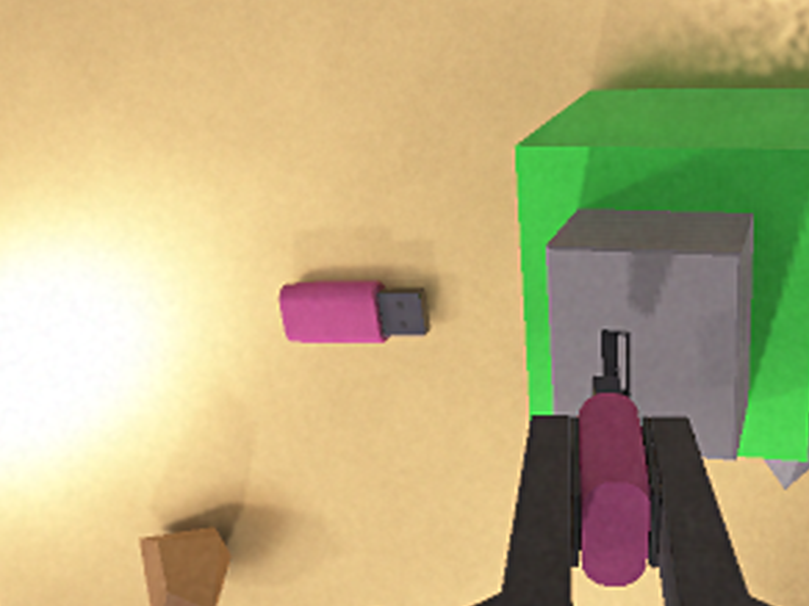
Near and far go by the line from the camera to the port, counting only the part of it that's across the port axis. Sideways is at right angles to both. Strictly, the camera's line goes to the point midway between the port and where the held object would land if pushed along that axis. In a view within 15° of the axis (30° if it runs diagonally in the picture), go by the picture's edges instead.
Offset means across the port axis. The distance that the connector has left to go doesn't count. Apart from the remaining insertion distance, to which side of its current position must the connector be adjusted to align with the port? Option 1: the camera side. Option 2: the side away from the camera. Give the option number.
1
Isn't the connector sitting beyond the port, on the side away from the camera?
Yes
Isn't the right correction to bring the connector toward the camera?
Yes
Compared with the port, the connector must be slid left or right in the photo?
Left
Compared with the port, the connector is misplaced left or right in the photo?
Right
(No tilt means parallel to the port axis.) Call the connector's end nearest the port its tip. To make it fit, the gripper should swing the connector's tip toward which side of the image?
Right
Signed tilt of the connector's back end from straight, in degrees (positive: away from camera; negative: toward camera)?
-6.2°
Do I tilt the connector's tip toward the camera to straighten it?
Yes.
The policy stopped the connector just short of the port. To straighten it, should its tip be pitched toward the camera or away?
Its tip should be pitched toward the camera.
